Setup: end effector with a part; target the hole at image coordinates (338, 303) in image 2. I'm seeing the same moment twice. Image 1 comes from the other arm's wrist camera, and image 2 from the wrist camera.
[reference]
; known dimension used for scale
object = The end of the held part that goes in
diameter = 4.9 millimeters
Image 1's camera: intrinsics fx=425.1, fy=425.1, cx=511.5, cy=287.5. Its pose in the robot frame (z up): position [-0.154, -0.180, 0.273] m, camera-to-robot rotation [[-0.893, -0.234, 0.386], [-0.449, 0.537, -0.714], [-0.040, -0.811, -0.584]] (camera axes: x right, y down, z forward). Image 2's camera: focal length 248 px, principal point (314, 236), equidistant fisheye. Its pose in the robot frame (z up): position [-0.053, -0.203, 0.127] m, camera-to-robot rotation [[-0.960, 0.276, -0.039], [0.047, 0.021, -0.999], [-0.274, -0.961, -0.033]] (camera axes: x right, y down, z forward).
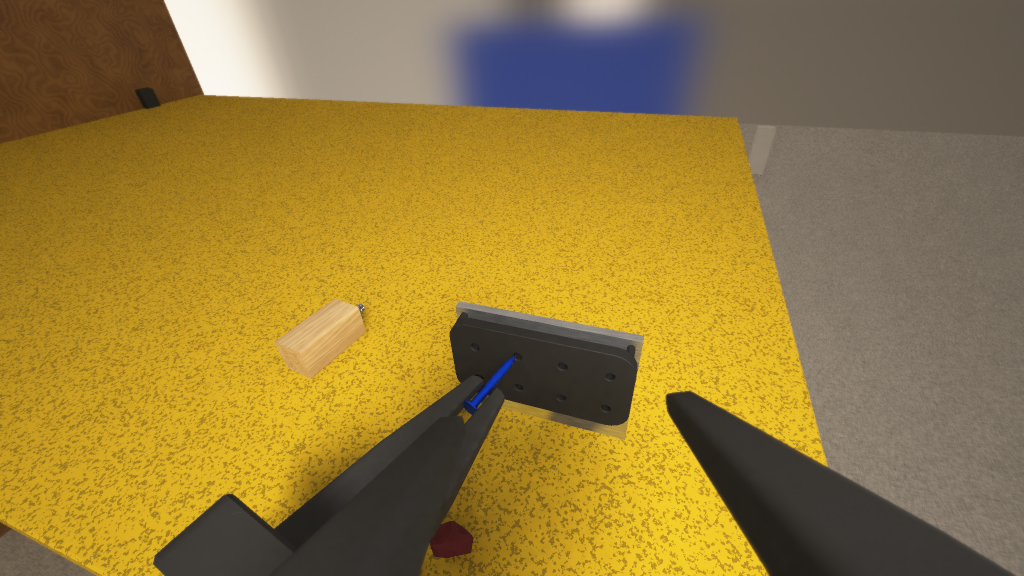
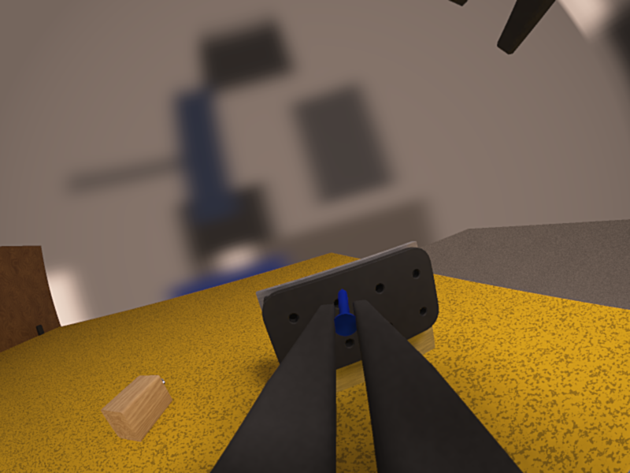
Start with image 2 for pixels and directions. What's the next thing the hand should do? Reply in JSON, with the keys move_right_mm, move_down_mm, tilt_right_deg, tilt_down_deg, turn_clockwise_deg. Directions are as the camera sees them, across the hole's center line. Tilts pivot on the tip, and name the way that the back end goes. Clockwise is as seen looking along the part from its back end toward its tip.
{"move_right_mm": 0.7, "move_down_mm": 11.3, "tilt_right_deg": 14, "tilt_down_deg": -9, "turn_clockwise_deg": 0}
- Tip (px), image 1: (515, 356)
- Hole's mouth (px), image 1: (517, 356)
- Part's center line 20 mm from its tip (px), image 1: (496, 378)
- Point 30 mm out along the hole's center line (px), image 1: (501, 391)
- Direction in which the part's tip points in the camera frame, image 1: [0.57, -0.56, 0.60]
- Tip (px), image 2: (342, 289)
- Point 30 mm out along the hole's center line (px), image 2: (353, 317)
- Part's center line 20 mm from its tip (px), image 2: (343, 302)
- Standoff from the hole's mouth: 10.0 mm
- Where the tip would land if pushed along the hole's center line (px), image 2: (337, 286)
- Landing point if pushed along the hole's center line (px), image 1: (520, 345)
